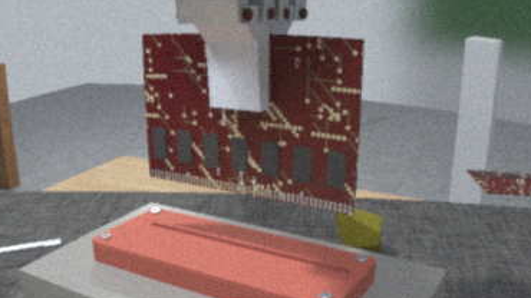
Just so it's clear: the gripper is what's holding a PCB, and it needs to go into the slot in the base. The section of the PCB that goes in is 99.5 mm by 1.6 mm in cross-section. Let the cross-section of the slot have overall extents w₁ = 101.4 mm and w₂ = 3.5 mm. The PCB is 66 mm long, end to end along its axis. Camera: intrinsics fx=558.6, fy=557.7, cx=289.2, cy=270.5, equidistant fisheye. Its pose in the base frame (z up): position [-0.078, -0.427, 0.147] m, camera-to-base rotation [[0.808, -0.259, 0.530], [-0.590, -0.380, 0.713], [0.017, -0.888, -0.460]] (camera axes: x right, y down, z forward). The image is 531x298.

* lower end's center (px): (241, 193)
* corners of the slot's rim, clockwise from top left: (150, 225), (155, 222), (349, 269), (346, 273)
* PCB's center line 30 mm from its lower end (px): (240, 122)
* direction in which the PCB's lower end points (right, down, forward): [-0.02, 0.89, 0.46]

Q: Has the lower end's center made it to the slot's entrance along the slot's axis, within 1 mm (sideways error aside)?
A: no
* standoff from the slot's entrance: 24 mm
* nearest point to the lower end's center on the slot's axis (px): (239, 192)
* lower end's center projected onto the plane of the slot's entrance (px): (242, 245)
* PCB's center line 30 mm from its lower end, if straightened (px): (240, 122)

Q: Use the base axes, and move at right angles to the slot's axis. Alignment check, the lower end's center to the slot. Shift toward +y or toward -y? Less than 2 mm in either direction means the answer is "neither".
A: neither

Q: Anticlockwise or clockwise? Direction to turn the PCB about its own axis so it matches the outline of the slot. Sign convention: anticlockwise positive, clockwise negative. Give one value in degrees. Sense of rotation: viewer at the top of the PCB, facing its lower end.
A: 0

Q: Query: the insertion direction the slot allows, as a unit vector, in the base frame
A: [0.00, 0.00, -1.00]

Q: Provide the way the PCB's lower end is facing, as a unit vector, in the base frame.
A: [0.00, 0.00, -1.00]
